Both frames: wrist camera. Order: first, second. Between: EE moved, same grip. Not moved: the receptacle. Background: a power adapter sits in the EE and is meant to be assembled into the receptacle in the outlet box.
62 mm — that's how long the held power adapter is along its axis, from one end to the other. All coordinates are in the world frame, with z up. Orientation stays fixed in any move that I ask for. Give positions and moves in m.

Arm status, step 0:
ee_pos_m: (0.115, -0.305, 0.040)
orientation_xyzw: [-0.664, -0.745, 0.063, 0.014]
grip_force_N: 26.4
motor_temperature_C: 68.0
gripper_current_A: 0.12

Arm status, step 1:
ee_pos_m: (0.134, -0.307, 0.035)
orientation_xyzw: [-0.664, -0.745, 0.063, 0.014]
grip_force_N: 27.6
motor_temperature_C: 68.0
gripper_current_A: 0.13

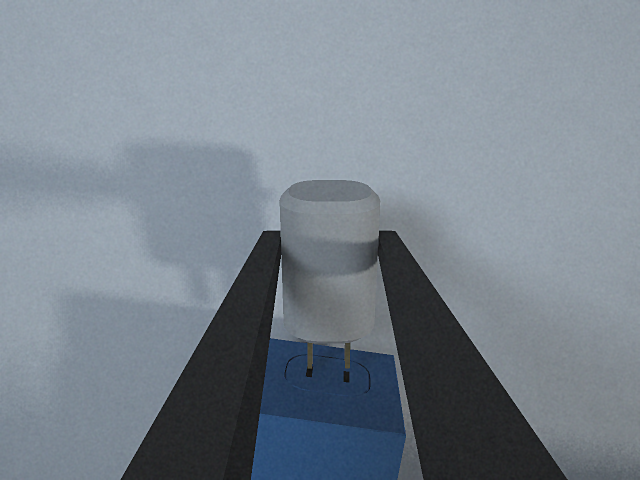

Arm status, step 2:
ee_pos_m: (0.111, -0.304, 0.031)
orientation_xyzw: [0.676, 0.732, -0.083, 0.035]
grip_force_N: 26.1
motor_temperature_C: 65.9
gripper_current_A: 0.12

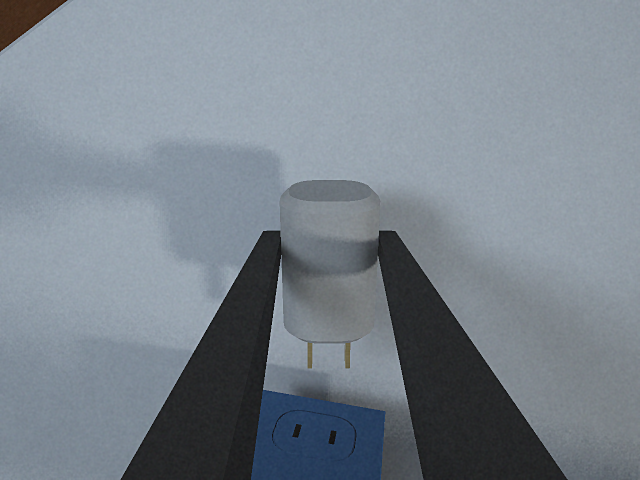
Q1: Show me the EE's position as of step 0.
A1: (0.115, -0.305, 0.040)
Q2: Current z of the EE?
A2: 0.031
